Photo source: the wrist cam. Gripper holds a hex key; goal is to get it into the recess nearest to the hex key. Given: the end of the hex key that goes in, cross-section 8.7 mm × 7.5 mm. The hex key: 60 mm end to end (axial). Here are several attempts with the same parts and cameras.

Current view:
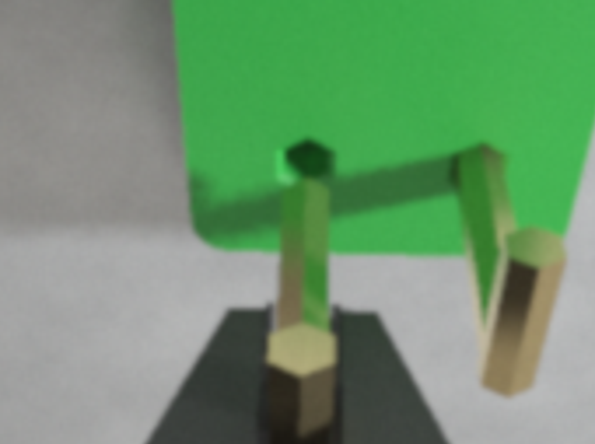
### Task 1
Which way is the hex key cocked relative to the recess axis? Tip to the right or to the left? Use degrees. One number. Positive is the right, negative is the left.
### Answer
0

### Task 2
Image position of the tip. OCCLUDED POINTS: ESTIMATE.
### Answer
x=305, y=197

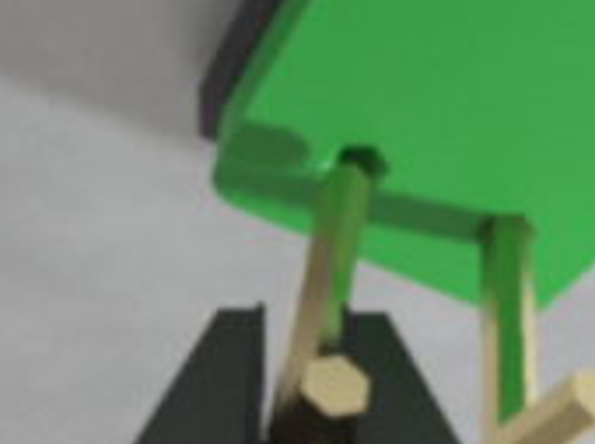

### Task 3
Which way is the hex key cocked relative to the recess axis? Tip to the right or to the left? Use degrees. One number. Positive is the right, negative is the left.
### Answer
4

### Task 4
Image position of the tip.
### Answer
x=345, y=180

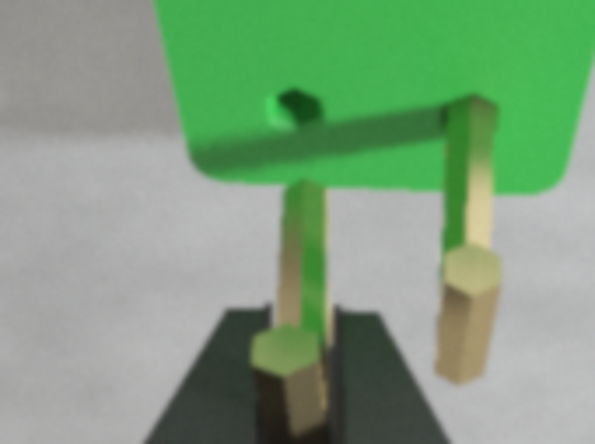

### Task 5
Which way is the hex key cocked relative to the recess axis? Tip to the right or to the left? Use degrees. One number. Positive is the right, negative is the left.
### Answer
-3

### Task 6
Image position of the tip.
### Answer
x=306, y=197

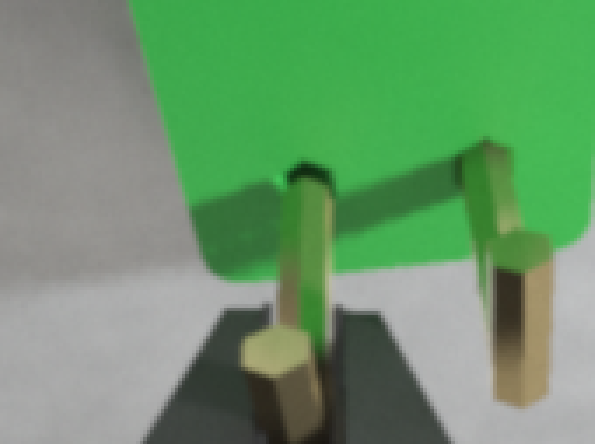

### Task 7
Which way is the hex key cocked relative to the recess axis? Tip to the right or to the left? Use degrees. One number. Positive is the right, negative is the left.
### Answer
0

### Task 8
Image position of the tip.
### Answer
x=306, y=197

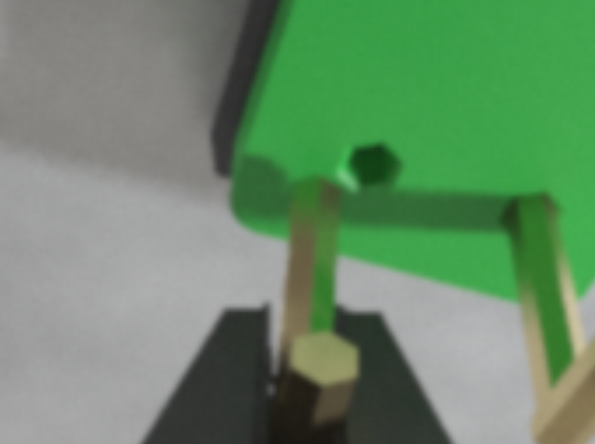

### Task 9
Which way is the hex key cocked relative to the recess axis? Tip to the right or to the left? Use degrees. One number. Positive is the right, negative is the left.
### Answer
2

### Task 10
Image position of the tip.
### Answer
x=315, y=193

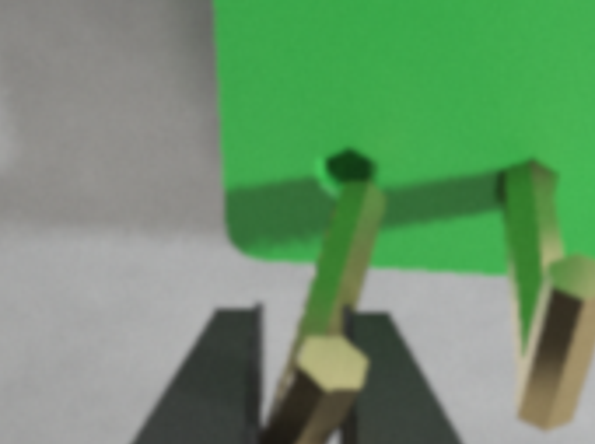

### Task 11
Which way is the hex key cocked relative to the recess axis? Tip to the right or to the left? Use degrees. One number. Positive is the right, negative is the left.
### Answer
8

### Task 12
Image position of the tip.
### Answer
x=361, y=198

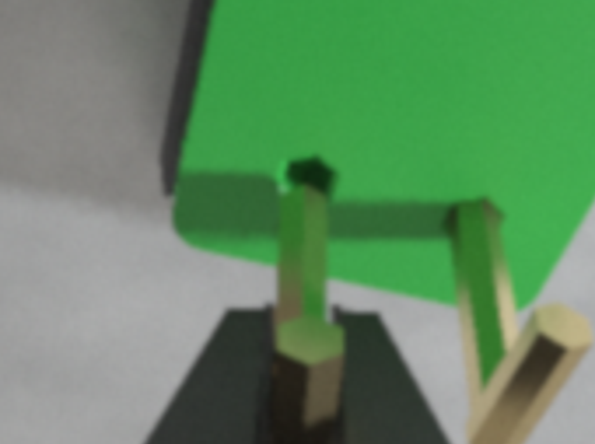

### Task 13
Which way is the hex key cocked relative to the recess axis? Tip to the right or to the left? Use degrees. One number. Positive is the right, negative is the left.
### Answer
-1

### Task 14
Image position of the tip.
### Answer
x=302, y=204

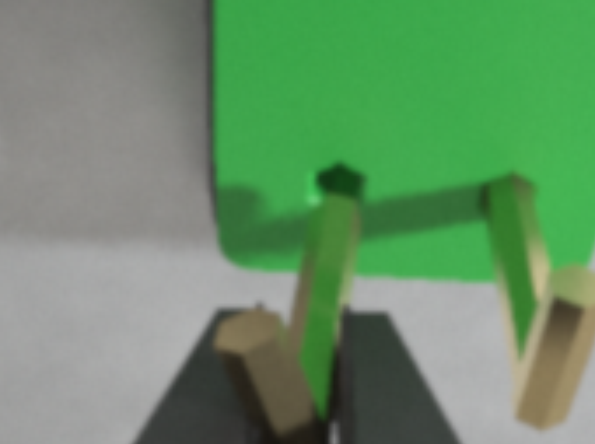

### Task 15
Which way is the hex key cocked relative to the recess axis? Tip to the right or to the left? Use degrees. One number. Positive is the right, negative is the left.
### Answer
5

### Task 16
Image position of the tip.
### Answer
x=336, y=213
